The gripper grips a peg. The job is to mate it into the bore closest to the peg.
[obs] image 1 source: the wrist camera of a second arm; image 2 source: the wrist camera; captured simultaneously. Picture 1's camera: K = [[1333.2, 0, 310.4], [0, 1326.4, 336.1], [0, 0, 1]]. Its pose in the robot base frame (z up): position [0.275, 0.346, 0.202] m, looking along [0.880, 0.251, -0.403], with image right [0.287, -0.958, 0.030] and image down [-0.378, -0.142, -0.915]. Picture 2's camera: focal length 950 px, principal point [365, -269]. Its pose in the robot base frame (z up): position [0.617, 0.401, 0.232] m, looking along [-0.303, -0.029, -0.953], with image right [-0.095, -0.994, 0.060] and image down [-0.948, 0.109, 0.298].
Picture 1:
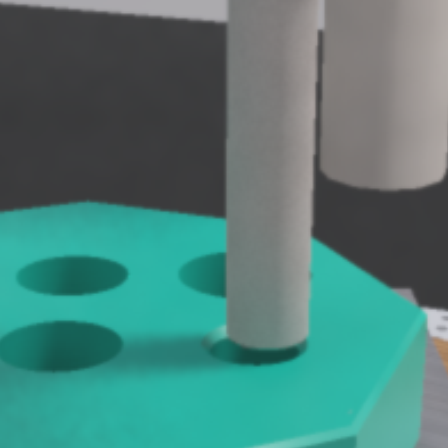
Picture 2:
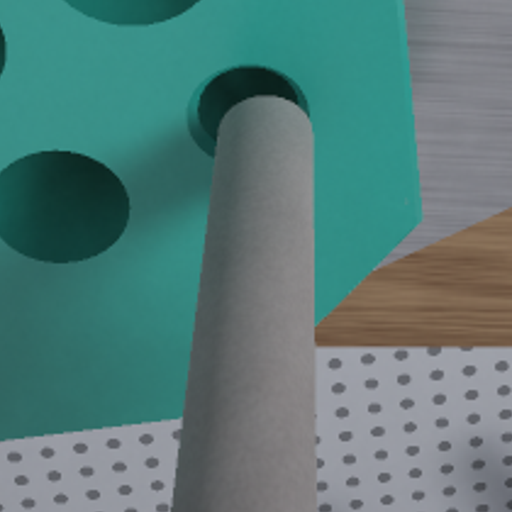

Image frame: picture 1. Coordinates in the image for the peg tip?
[267, 335]

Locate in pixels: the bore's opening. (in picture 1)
[254, 343]

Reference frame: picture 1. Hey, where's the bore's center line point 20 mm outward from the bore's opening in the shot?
[256, 249]

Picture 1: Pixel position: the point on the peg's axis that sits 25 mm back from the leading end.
[269, 215]

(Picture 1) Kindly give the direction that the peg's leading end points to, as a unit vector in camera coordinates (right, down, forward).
[-0.03, 0.91, 0.40]

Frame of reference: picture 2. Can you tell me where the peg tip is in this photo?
[265, 132]

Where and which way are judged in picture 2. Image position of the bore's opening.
[248, 116]

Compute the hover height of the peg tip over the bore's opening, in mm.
2.8

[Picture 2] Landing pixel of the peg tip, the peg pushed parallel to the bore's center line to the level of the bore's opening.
[266, 121]

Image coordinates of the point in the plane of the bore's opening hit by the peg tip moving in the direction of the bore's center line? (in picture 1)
[266, 348]

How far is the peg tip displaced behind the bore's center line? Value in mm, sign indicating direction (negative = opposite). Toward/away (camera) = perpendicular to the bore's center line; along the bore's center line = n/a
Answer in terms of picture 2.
0.8

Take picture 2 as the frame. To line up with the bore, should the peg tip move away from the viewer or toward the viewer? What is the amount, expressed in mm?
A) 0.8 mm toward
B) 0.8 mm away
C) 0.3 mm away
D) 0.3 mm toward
A

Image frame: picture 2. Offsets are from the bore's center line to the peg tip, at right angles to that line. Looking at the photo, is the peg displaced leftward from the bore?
No

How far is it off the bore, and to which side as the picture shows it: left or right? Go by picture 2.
3.2 mm to the right
